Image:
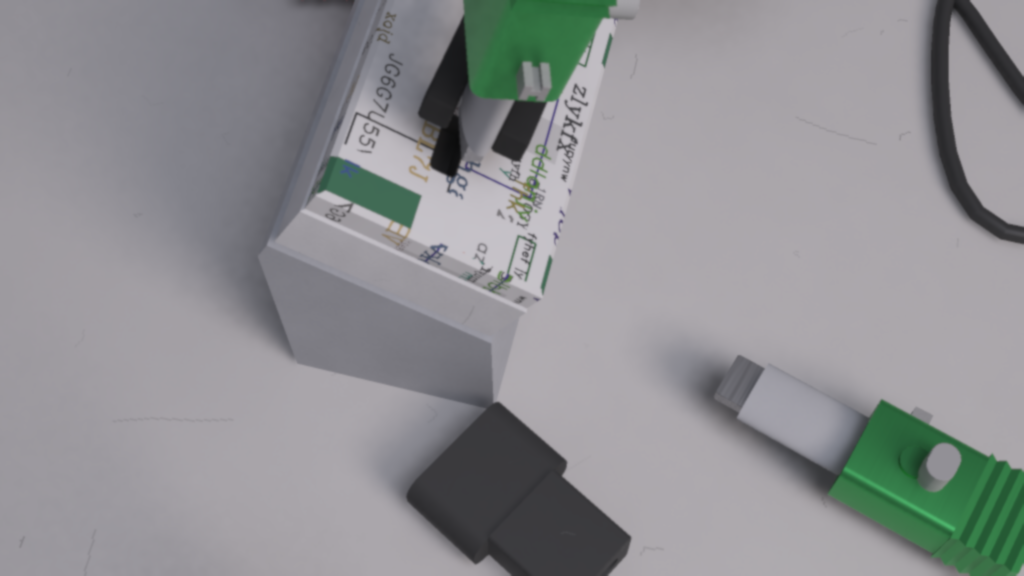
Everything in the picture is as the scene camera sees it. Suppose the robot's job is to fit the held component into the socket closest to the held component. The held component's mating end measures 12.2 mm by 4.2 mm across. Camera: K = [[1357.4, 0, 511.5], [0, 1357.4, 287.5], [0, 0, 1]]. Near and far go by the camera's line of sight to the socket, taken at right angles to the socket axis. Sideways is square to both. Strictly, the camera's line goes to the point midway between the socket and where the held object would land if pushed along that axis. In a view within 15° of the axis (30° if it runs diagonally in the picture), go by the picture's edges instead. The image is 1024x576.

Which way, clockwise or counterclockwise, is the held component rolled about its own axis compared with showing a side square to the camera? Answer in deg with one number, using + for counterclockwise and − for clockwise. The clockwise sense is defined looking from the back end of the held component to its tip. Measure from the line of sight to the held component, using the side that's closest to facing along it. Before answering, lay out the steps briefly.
Across its tip, its midline runs from (460, 135) to (478, 136)
Square to the camera, that would run from (460, 132) to (478, 140)
So it's rolled about 25° counterclockwise
Answer: 25

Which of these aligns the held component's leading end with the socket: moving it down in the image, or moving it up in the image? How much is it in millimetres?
Up, 1.4 mm

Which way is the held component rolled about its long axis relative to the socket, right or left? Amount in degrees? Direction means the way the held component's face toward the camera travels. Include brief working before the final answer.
Across its tip, its midline runs from (460, 135) to (478, 136)
Matched to the socket, that would run from (460, 132) to (478, 139)
So it's rolled about 19° right
Answer: Right, 19°

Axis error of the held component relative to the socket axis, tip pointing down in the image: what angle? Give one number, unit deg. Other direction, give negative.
11

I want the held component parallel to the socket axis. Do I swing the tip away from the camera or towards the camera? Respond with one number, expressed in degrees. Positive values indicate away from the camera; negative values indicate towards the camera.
-4

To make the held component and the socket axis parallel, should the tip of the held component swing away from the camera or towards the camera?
Towards

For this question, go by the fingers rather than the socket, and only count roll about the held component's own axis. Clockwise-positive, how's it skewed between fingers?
-25°

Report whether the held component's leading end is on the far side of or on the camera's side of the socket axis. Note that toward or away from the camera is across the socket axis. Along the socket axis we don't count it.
Camera's side

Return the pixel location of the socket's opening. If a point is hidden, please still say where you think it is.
(450, 144)

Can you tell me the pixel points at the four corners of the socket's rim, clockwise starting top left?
(447, 112), (471, 123), (454, 178), (429, 166)

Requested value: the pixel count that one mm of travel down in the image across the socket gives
4.8

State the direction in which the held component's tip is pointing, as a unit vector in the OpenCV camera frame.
[-0.25, 0.38, 0.89]

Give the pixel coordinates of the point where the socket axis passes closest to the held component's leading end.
(470, 125)

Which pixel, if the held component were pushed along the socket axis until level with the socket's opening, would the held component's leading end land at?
(449, 155)
